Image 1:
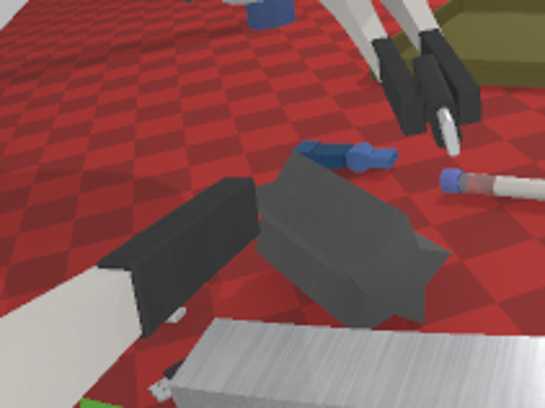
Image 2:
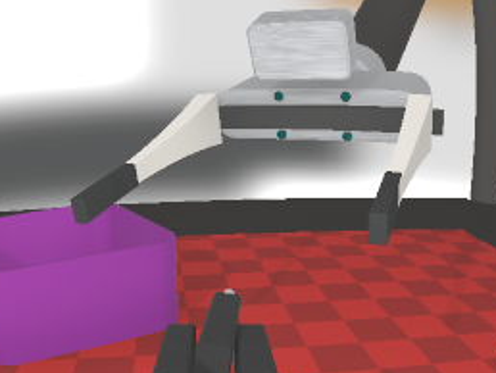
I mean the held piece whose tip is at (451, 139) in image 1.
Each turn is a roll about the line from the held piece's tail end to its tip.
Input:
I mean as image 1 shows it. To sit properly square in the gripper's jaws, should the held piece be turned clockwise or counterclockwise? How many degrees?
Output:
Clockwise, 6.1 degrees
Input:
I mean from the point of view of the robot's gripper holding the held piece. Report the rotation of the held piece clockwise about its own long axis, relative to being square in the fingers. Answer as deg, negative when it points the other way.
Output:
6.1
